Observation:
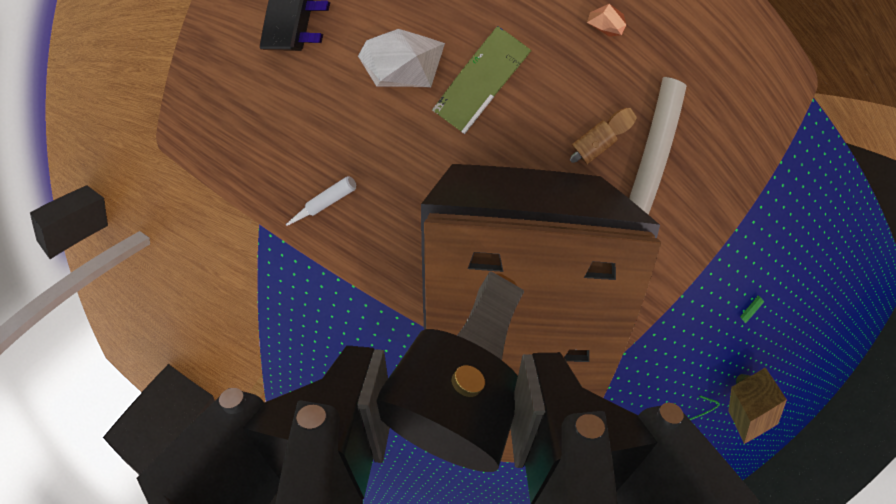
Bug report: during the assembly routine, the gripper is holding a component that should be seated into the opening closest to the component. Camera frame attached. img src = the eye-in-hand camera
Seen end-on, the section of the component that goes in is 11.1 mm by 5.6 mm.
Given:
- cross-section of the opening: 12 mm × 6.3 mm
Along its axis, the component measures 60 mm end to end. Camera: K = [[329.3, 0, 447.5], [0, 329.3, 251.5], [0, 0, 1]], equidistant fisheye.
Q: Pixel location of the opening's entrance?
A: (486, 261)
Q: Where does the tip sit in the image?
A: (505, 280)
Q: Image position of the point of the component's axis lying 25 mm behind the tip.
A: (485, 328)
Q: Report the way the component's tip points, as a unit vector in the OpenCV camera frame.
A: [0.34, -0.41, 0.84]
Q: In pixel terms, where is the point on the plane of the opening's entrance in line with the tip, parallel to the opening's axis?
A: (504, 263)
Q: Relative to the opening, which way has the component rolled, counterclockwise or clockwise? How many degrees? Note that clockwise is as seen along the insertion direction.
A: 23 deg clockwise
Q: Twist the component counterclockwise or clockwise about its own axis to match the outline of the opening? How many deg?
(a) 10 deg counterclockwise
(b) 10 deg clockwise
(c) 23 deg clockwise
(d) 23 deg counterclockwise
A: d
